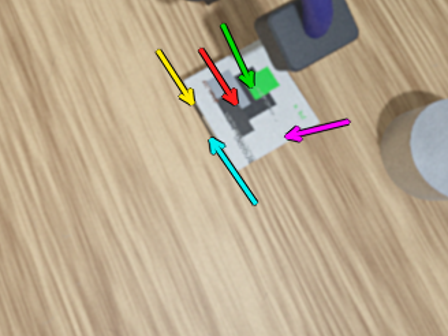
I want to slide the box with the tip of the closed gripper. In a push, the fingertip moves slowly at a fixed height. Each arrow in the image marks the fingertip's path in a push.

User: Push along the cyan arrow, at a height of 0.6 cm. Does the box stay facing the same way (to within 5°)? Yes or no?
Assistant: No

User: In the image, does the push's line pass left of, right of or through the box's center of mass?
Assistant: Left of it

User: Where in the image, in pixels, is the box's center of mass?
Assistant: (248, 104)

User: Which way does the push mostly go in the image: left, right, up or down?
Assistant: up

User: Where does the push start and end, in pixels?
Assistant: From (255, 202) to (211, 140)
